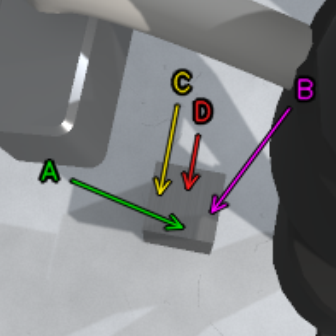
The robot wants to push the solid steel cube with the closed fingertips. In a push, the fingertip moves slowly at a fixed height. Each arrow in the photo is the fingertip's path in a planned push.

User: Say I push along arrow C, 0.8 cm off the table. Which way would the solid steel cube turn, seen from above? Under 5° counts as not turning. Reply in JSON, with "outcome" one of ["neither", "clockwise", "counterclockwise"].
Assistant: {"outcome": "counterclockwise"}
